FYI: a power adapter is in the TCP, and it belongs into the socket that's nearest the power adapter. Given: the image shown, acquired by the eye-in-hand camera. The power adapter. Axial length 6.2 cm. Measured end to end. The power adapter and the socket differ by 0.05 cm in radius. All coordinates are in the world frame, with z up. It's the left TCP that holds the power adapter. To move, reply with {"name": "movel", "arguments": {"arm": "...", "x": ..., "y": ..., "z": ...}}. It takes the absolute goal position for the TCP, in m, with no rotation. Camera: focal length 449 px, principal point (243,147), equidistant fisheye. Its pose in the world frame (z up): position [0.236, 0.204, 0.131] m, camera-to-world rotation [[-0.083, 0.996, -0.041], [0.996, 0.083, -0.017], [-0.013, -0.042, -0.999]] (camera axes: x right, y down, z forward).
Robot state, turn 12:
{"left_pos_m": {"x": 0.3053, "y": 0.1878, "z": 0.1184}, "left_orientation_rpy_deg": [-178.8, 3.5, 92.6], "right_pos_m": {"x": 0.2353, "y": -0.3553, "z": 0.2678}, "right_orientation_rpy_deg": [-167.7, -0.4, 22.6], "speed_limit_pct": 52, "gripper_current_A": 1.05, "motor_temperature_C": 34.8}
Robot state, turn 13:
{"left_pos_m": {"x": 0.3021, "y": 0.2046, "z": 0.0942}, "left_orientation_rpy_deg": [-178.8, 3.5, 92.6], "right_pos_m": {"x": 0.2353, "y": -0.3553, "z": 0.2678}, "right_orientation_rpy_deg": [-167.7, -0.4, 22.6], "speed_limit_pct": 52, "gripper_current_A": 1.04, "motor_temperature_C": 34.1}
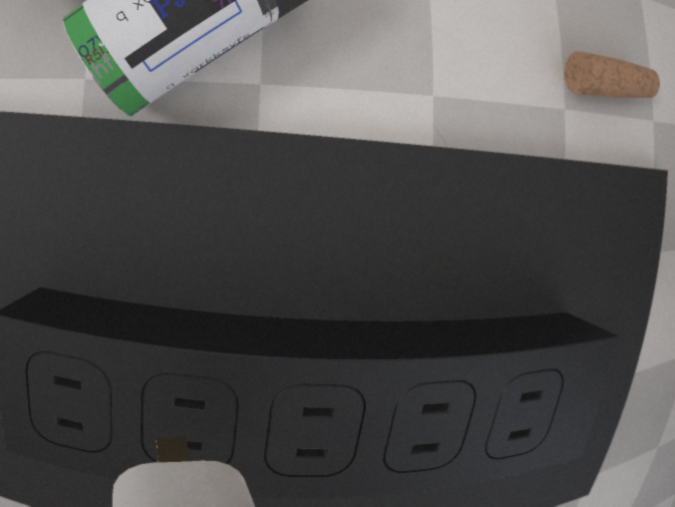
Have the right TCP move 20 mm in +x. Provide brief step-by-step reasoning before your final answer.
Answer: Now at {"x": 0.2353, "y": -0.3553, "z": 0.2678}
Move by {"x": 0.0200, "y": 0.0000, "z": 0.0000}
x: 0.2353 + 0.0200 = 0.2553
y: -0.3553 + 0.0000 = -0.3553
z: 0.2678 + 0.0000 = 0.2678
Answer: {"name": "movel", "arguments": {"arm": "right", "x": 0.2553, "y": -0.3553, "z": 0.2678}}
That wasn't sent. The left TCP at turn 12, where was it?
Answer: {"x": 0.3053, "y": 0.1878, "z": 0.1184}
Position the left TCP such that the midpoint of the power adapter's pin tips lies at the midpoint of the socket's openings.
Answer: {"name": "movel", "arguments": {"arm": "left", "x": 0.2995, "y": 0.2067, "z": 0.0823}}
